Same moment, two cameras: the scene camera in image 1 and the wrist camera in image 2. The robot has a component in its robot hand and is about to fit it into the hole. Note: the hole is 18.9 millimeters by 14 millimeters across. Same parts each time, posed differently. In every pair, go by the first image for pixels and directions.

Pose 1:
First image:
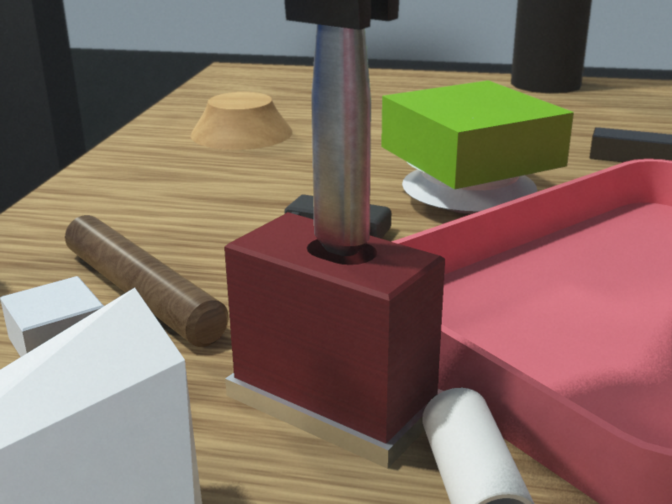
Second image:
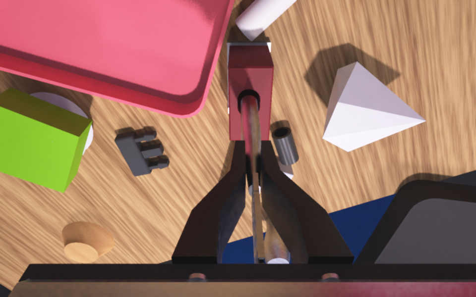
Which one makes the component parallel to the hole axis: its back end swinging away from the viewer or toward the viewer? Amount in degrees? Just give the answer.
0°
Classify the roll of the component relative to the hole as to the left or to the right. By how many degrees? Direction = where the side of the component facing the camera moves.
0°
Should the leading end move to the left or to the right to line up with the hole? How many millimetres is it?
0 mm
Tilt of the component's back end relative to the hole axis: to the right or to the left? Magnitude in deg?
0°

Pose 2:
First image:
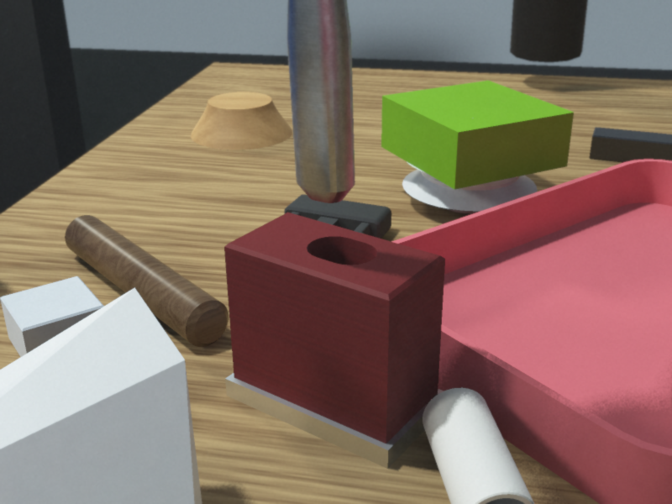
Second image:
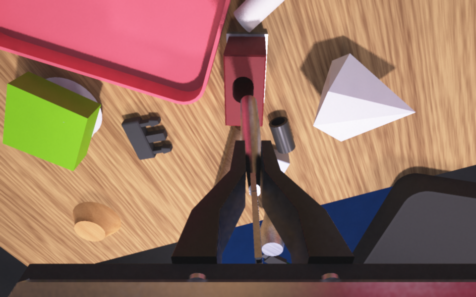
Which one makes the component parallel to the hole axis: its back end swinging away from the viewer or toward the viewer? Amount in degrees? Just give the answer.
away, 3°
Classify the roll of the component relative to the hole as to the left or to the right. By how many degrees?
right, 6°
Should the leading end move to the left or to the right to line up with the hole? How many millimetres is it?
right, 4 mm
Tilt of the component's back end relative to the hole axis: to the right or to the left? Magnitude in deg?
left, 2°

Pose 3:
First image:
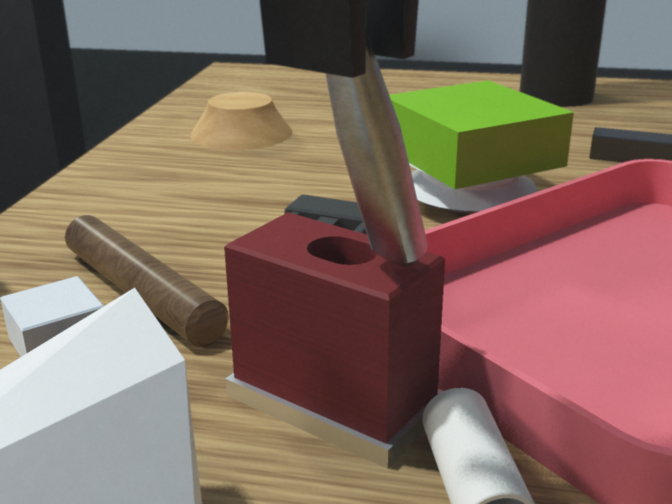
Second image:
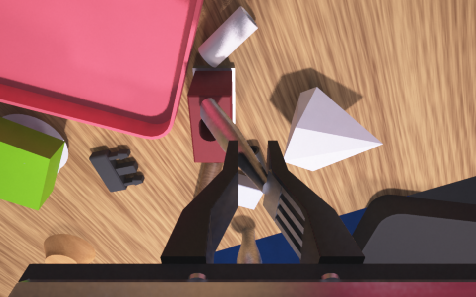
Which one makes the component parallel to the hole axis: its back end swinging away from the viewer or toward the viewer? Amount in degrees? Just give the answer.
away, 20°
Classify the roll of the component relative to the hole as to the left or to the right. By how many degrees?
left, 5°
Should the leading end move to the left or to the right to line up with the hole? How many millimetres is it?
left, 15 mm
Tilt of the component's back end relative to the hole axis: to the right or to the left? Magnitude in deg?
left, 12°

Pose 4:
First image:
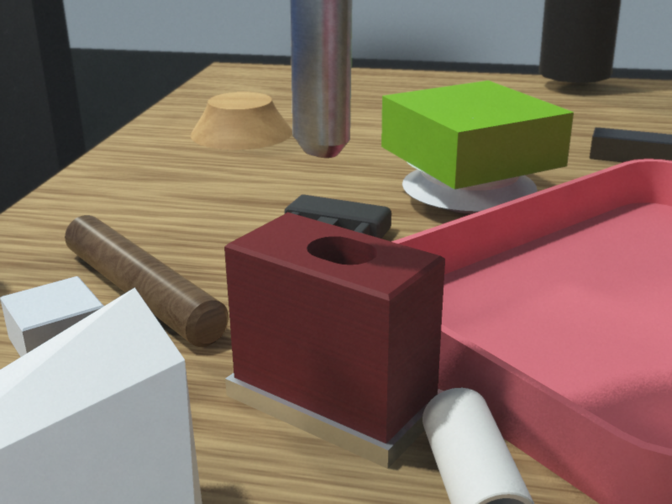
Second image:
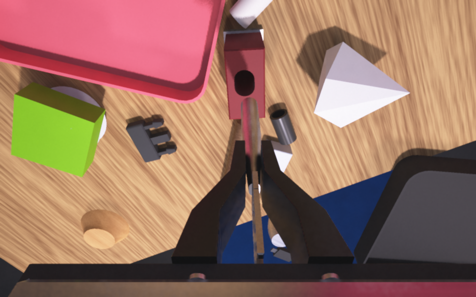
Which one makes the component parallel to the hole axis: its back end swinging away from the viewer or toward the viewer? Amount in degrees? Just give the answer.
0°
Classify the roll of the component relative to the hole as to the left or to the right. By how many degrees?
left, 3°
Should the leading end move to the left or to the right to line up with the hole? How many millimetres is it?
right, 5 mm
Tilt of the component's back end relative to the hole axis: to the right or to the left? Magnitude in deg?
right, 1°
